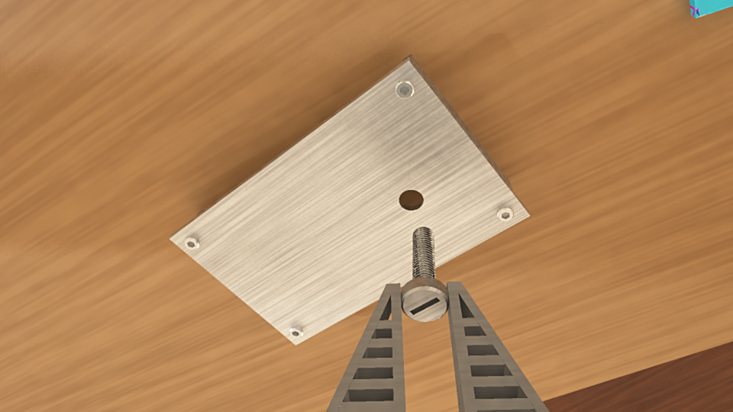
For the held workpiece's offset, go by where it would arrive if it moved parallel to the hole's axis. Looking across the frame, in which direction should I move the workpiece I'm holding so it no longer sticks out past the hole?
To the left.
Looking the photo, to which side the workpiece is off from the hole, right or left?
Right
